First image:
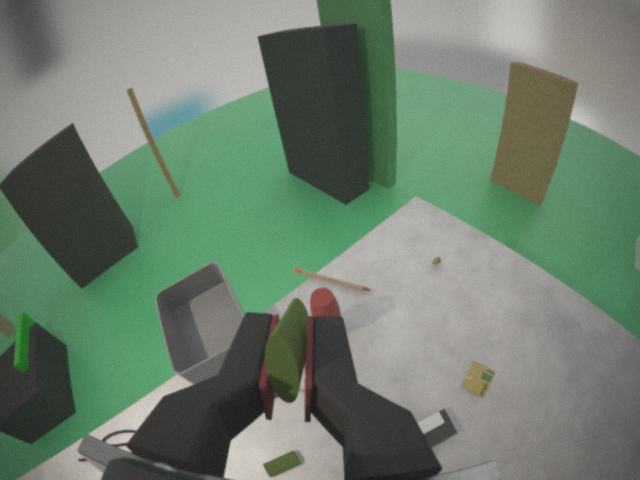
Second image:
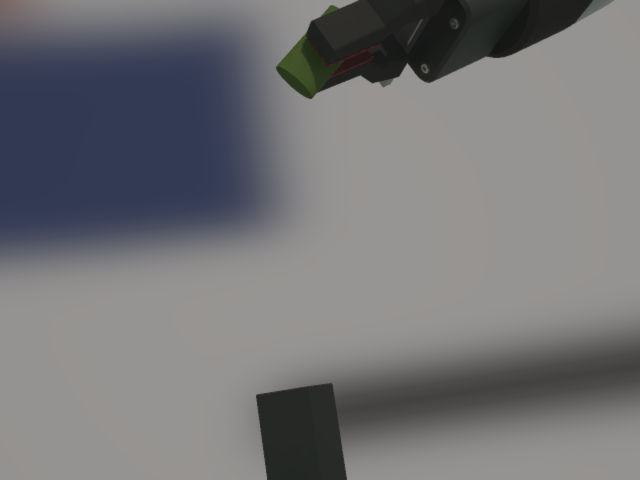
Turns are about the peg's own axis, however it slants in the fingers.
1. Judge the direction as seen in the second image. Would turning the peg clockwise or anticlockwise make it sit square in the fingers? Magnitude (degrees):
11° anticlockwise

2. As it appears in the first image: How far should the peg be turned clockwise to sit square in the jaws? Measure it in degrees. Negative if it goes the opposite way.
11

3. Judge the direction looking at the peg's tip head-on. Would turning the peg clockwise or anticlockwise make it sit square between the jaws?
Anticlockwise

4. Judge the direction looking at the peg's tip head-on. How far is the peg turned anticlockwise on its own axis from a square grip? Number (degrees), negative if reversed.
-11
